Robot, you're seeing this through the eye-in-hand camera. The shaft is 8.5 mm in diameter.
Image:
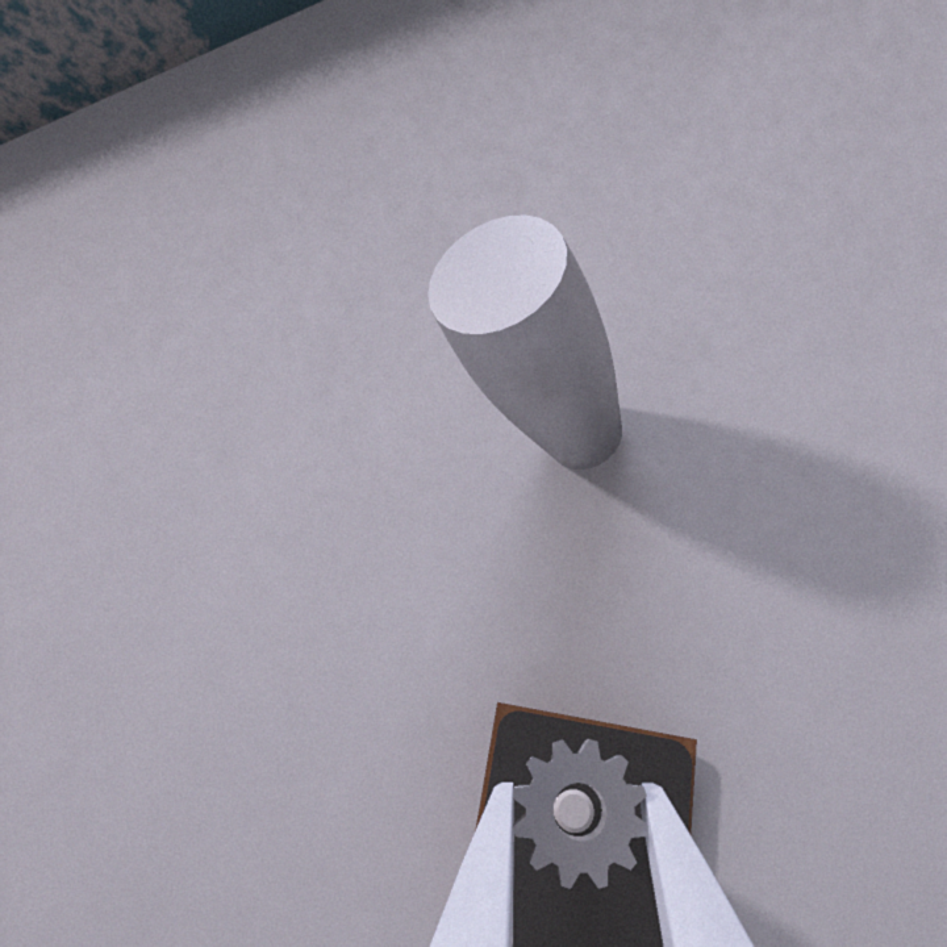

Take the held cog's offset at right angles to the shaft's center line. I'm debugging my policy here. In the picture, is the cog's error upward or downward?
Upward
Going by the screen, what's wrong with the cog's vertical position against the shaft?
It's high
